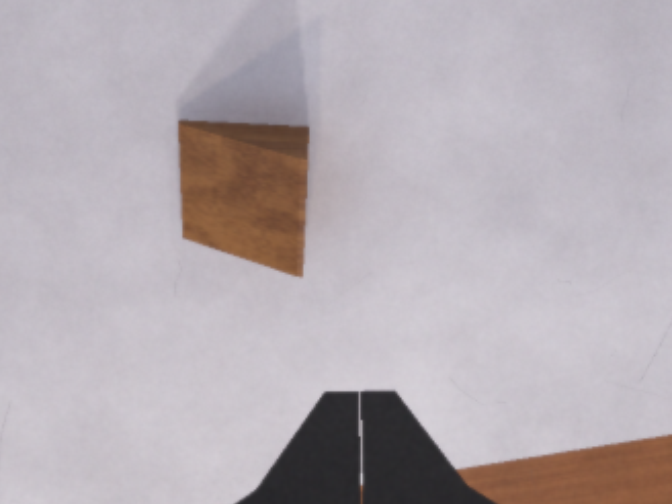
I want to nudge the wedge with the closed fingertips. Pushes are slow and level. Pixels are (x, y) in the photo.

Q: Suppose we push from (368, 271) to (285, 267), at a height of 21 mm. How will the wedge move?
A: It slides, and turns clockwise by about 20° (seen from above).
